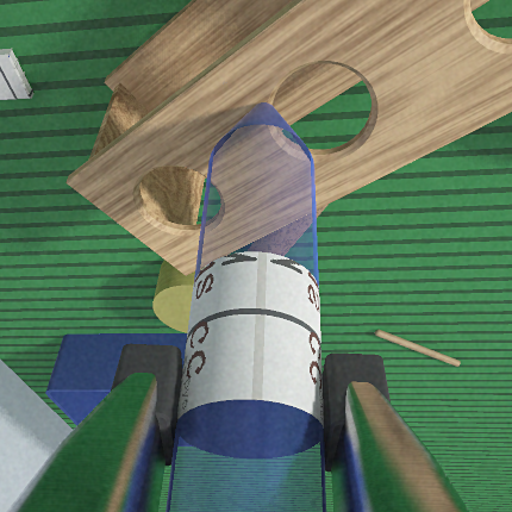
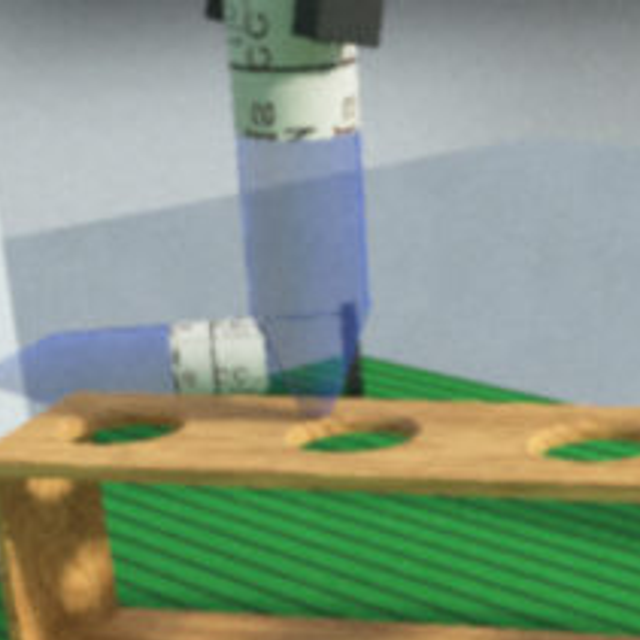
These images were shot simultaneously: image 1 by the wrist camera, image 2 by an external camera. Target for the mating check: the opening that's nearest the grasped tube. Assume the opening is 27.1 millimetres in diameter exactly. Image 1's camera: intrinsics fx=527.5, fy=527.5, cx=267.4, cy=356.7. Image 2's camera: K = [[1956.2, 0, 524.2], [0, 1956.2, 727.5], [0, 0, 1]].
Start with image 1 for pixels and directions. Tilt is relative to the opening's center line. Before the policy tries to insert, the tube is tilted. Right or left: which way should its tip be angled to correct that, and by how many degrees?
Right, 2 degrees

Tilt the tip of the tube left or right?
Right

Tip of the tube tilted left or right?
Left

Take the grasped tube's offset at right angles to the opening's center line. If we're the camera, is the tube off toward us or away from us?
toward us

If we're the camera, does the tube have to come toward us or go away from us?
away from us

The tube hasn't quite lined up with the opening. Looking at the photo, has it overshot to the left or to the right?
It has overshot to the left.

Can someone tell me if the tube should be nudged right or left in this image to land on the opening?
It should be nudged right.

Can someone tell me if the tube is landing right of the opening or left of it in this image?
It's landing left of it.
